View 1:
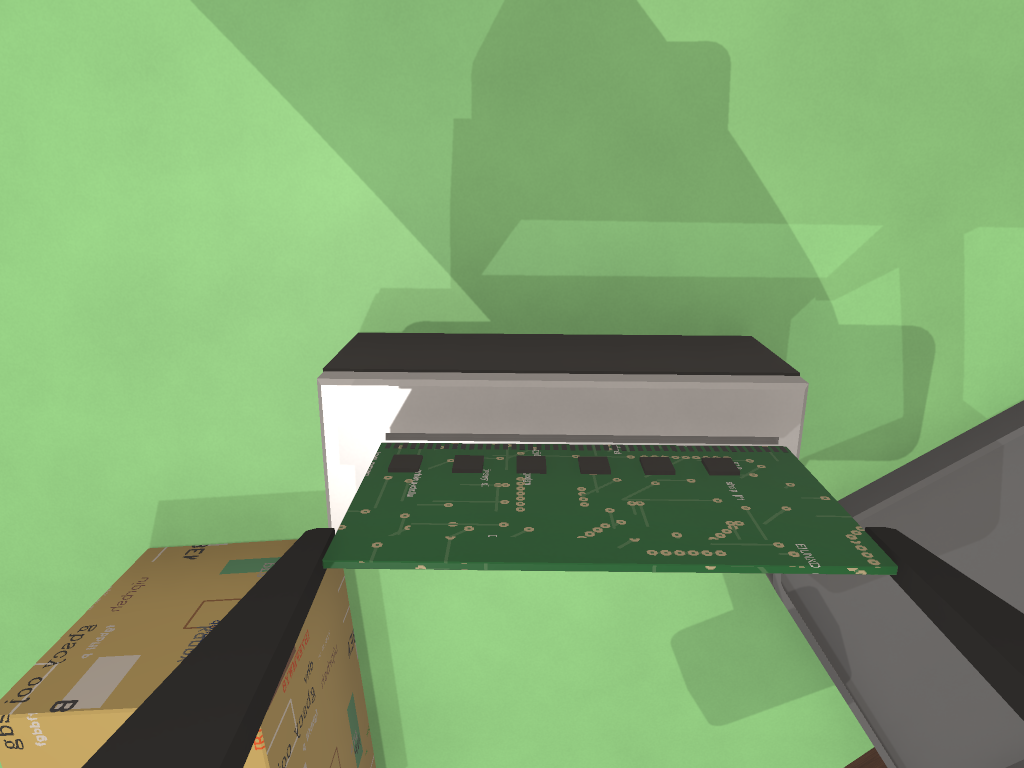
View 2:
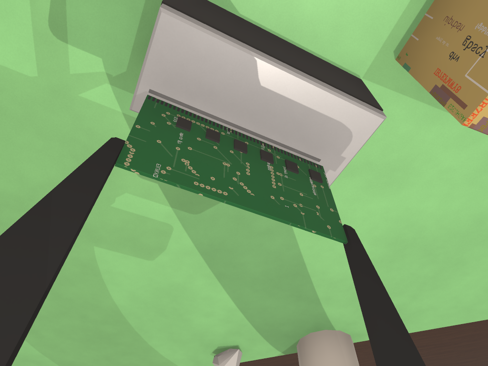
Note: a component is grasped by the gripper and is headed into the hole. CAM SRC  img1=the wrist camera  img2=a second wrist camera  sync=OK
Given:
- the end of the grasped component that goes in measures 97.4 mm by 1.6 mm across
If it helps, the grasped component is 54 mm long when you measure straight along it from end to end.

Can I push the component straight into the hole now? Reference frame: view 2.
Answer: Yes. It's lined up and straight, so slide it straight in.
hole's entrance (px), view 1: [581, 438]
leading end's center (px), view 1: [583, 447]
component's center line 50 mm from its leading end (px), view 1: [605, 554]
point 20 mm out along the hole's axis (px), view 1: [587, 471]
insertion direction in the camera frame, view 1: [0.02, -0.29, 0.96]
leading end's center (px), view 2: [241, 134]
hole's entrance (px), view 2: [241, 128]
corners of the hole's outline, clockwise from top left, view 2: [153, 90], [318, 158], [316, 160], [152, 94]
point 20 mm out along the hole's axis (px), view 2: [242, 150]
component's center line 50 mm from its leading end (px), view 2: [243, 200]
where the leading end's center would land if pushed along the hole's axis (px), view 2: [241, 128]
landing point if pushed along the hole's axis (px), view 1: [581, 438]
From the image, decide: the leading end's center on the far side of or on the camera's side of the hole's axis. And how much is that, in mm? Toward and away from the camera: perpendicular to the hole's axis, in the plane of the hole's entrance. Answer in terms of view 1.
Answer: 0.0 mm
